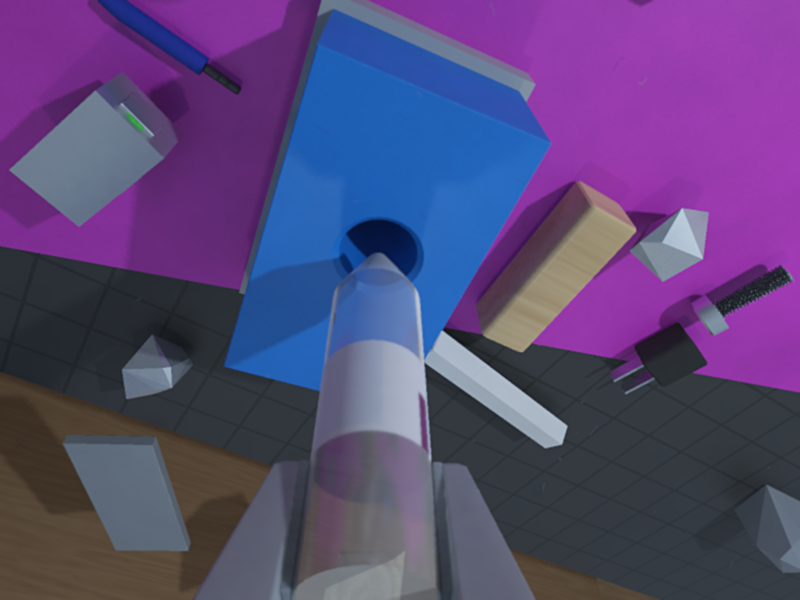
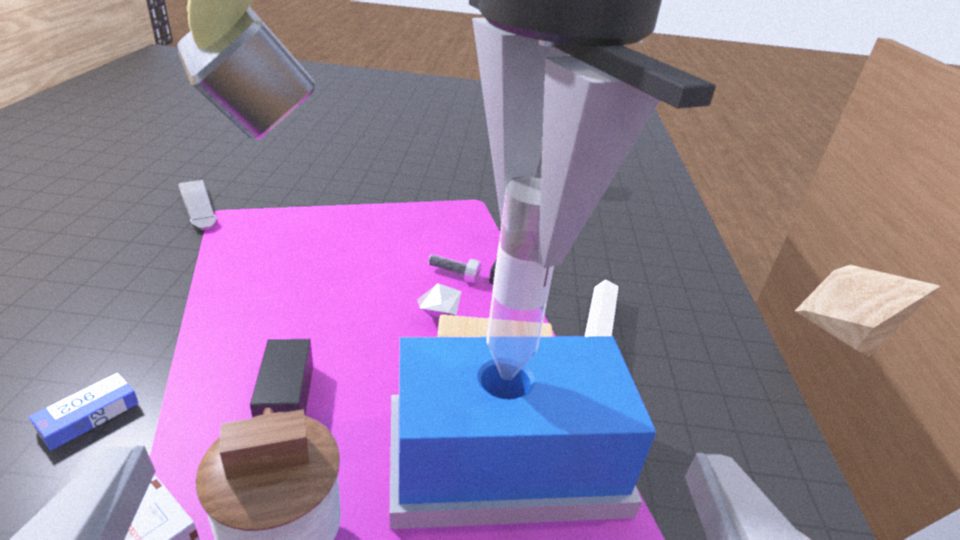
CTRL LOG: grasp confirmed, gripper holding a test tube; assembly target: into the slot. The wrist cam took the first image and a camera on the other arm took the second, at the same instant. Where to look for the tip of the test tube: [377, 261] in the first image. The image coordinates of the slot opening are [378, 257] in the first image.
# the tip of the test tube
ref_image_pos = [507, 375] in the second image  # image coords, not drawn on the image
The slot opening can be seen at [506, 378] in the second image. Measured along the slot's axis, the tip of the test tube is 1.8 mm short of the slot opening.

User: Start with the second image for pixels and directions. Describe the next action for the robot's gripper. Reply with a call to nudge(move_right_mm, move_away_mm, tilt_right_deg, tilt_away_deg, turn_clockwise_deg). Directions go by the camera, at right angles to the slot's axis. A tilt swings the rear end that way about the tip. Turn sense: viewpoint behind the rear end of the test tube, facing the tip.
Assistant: nudge(-0.3, 0.0, 0, 0, 0)
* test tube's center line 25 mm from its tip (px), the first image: [376, 310]
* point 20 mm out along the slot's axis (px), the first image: [377, 294]
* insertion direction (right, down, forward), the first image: [-0.03, -0.61, 0.80]
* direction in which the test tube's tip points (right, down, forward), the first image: [-0.03, -0.61, 0.79]
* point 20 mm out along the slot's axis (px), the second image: [510, 348]
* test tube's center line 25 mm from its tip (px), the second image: [513, 338]
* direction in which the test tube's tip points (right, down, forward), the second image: [-0.08, 0.82, 0.57]
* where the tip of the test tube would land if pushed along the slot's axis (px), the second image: [506, 378]
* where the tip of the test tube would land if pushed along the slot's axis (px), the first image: [377, 258]
